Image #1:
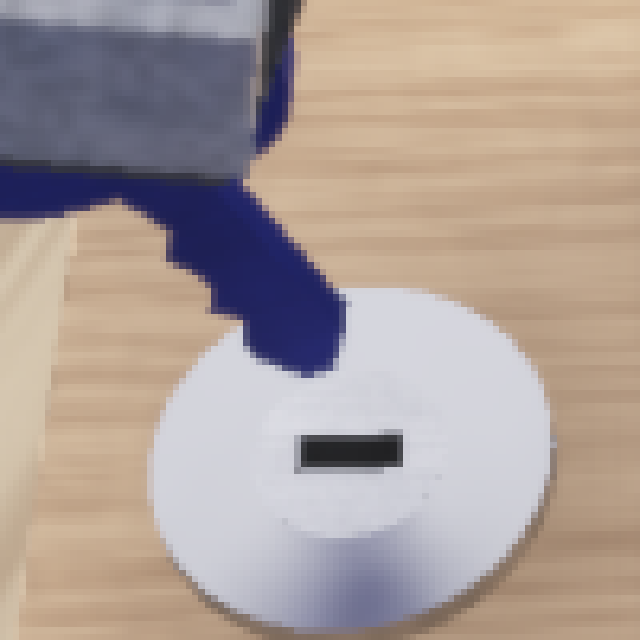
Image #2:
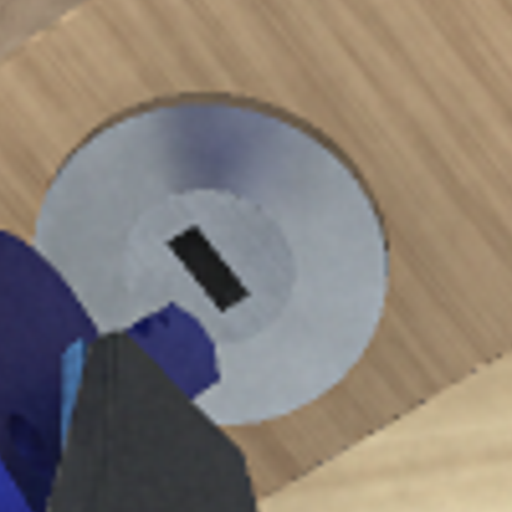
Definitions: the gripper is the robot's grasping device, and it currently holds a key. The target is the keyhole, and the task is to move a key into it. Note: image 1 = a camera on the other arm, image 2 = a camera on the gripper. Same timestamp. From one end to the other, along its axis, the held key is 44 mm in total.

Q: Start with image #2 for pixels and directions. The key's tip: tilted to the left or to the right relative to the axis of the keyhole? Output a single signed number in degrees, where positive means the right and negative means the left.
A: 13
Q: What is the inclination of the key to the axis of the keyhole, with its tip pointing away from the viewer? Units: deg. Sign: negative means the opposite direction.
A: 15
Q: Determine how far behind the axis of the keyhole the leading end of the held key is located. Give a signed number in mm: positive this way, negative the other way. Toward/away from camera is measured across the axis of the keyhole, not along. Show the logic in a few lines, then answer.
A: Image #2: tip at (191, 340), keyhole at (208, 268)
Image #1: tip at (321, 358), keyhole at (350, 452)
Let g be the gap along the axis, d the offset away from image #2's camera, and s the offset to the right in image #2
s ≈ 0.0 mm
In image #2 it looks 5.1 mm out along the axis: 0.45 g + 0.89 d = 5.1
In image #1 it looks 6.1 mm out along the axis: 0.55 g - 0.76 d + 0.34 s = 6.1
Solving: g = 11.2 mm, d = 0.1 mm
Final answer: 0.1
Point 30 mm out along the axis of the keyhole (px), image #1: (264, 172)
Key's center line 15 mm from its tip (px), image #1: (196, 218)
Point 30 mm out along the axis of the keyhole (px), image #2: (161, 475)
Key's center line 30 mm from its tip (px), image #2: (58, 425)
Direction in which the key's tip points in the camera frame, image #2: [0.27, -0.06, 0.96]
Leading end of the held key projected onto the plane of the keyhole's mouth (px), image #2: (207, 269)
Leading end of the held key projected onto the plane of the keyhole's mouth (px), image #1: (351, 453)
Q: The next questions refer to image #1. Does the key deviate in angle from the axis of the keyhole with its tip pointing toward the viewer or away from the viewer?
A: Toward
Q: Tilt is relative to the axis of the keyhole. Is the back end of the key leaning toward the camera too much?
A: No
